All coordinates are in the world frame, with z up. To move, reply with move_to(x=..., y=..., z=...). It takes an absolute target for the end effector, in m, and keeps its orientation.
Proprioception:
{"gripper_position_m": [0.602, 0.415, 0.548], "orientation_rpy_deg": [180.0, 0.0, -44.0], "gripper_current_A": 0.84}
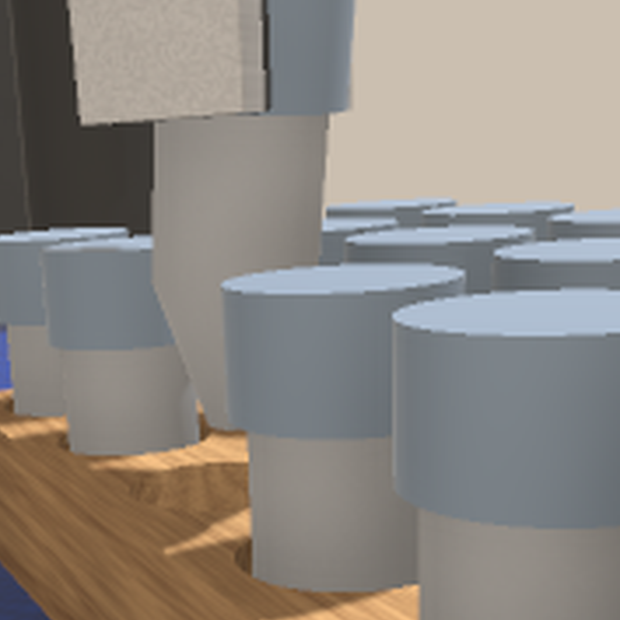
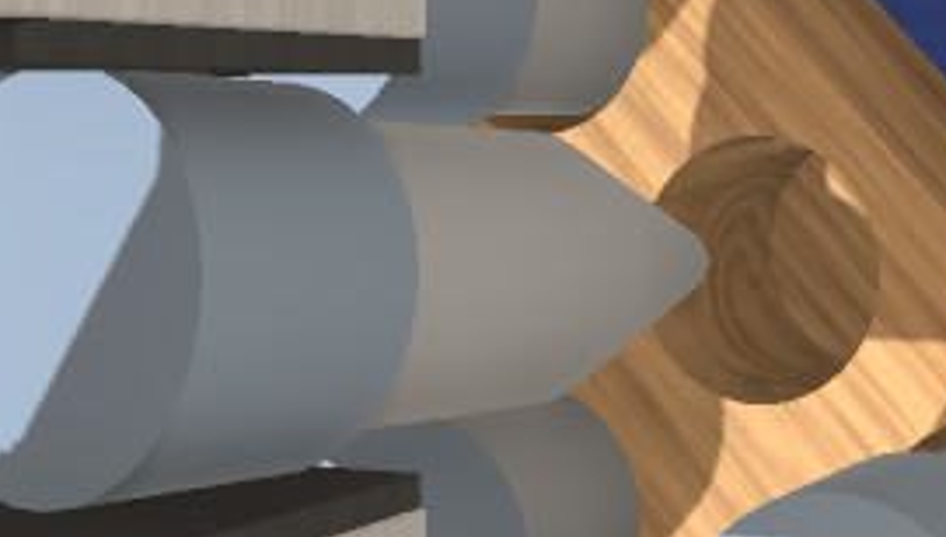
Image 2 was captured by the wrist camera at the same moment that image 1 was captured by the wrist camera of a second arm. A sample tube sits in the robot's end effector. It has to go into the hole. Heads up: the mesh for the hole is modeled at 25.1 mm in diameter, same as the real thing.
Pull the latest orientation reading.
[180.0, 0.0, -44.0]

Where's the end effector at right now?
[0.602, 0.415, 0.548]
